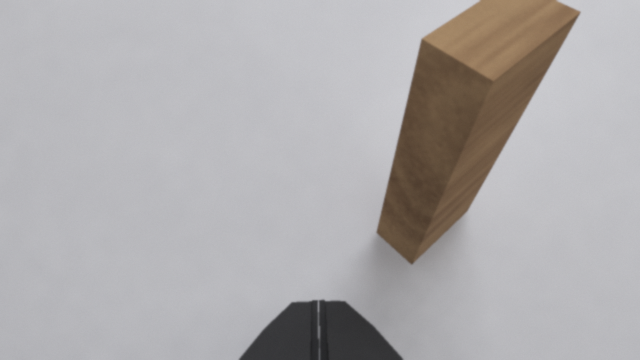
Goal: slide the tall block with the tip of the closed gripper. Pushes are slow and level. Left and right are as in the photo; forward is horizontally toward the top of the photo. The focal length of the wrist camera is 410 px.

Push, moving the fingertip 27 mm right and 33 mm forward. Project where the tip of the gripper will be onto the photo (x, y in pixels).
[401, 206]

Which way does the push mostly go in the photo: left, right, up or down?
up

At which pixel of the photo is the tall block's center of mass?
[451, 151]

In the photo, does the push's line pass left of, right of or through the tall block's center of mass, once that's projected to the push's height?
Left of it

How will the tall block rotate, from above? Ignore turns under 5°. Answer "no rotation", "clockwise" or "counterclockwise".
clockwise

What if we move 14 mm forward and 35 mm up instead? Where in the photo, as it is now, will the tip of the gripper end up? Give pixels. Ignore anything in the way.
[317, 200]
